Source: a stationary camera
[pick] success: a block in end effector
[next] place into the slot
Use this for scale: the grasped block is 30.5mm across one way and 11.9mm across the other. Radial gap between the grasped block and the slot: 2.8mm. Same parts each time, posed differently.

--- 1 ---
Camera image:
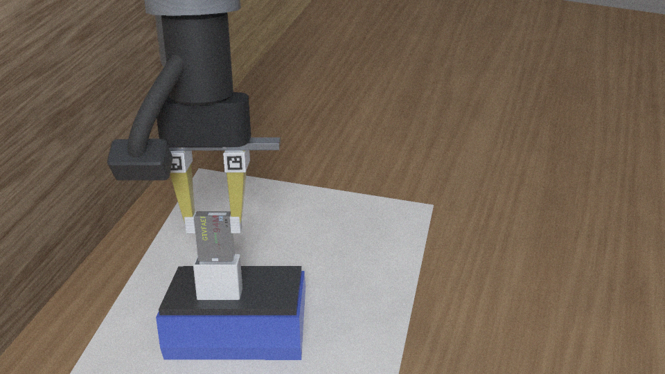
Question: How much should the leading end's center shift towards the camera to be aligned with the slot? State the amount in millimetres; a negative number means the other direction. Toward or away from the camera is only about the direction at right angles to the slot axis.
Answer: 0.0
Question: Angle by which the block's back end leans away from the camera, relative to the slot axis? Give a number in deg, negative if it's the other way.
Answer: 0
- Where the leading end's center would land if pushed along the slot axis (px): (216,259)

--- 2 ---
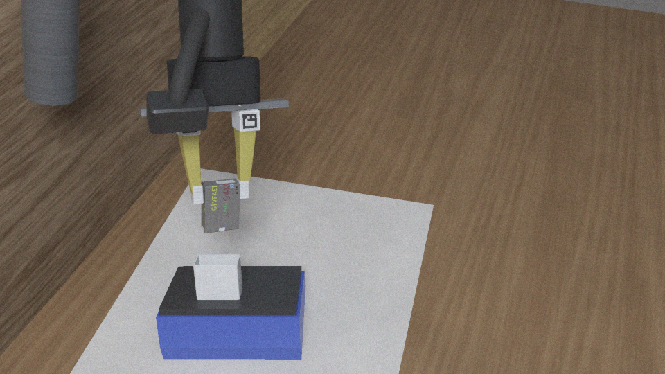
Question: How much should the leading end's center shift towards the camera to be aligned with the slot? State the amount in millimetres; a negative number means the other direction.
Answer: 0.9
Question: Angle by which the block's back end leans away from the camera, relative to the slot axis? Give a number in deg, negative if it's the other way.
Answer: -1
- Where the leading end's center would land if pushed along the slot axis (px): (222,258)

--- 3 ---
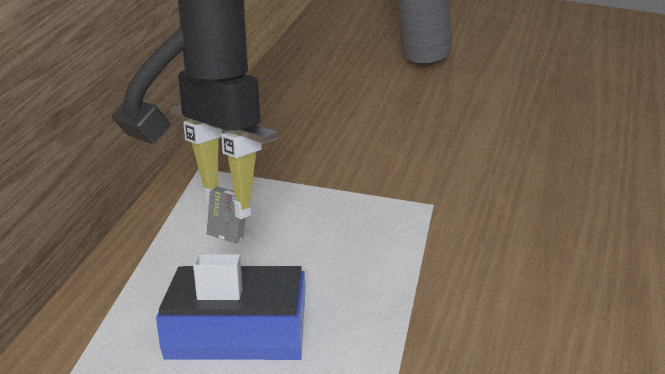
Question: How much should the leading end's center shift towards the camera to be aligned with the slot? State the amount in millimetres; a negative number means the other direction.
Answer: 8.7
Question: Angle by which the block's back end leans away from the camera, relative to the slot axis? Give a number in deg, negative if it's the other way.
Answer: -2
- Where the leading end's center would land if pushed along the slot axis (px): (226,253)

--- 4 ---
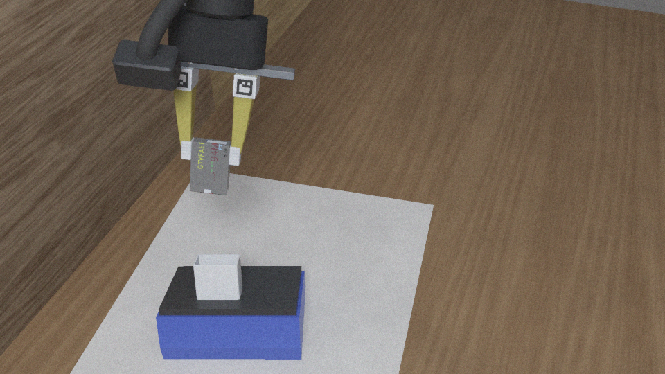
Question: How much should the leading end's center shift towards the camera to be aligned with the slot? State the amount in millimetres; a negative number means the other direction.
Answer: -7.3
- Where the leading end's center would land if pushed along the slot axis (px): (215,263)

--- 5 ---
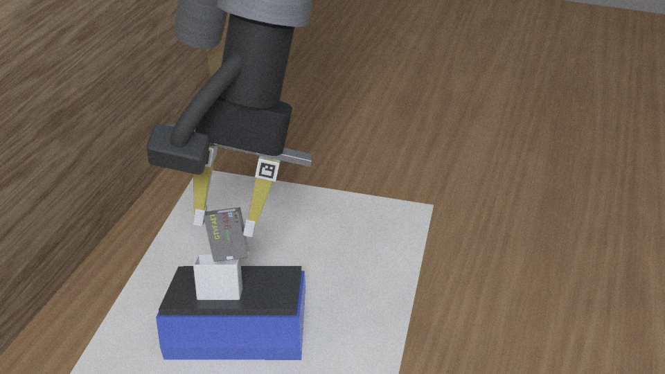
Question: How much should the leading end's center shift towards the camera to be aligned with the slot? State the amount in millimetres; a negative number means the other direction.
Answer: -3.0
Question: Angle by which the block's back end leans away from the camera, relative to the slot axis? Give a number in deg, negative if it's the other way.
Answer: 5
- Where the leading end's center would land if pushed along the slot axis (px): (231,259)
